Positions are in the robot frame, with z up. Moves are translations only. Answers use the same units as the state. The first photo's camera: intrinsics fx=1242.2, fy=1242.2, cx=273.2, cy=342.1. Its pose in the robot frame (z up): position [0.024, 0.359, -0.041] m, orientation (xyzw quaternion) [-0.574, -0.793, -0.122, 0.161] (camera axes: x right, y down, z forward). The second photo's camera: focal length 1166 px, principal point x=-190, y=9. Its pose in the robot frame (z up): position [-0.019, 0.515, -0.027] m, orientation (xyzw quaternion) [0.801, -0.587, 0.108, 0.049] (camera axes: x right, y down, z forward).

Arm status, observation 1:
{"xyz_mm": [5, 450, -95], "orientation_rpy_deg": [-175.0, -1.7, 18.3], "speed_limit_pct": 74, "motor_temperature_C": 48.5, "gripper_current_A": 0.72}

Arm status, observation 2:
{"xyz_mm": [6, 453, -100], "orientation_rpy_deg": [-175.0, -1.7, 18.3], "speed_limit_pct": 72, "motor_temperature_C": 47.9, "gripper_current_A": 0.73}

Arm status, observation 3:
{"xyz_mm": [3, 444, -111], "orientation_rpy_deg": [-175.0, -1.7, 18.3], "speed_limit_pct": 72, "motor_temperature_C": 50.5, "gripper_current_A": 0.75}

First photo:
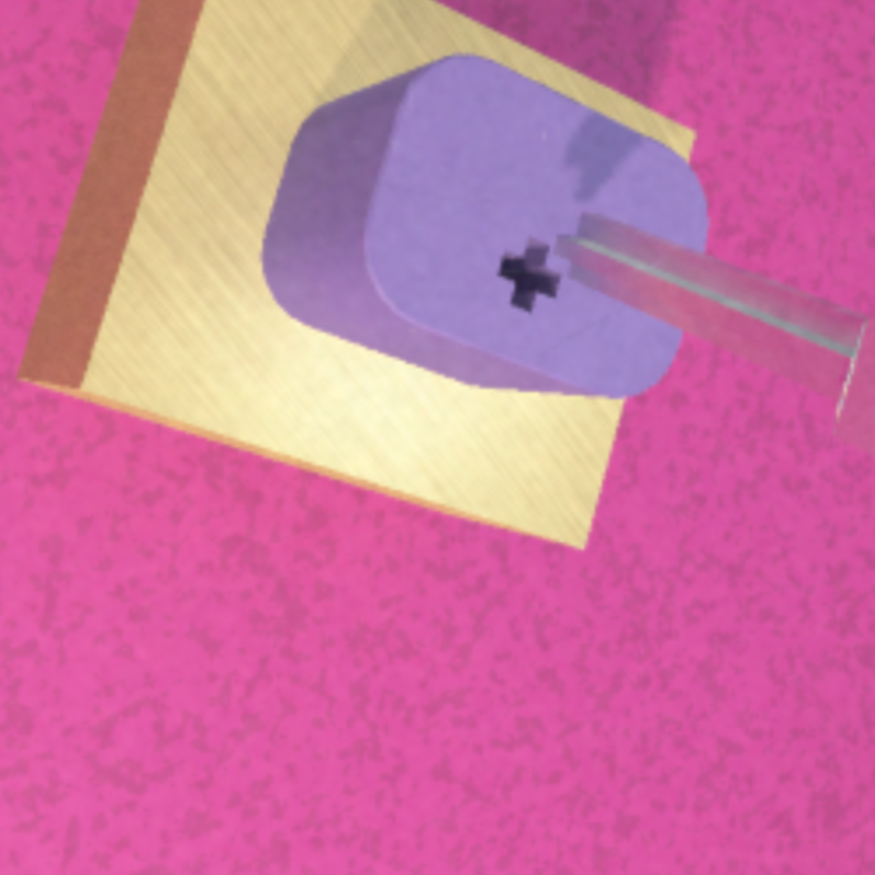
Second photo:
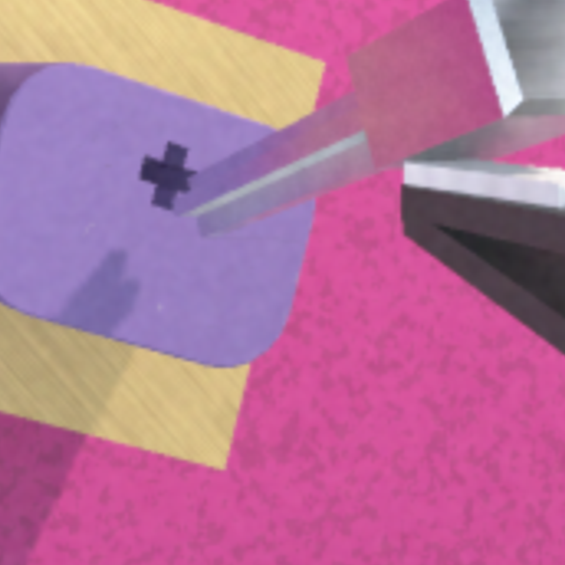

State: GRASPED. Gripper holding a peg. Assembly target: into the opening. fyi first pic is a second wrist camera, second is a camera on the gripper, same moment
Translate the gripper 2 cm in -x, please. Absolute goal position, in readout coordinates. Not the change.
[-17, 444, -111]
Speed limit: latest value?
72%
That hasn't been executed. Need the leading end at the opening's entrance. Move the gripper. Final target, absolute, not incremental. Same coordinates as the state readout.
[6, 444, -119]
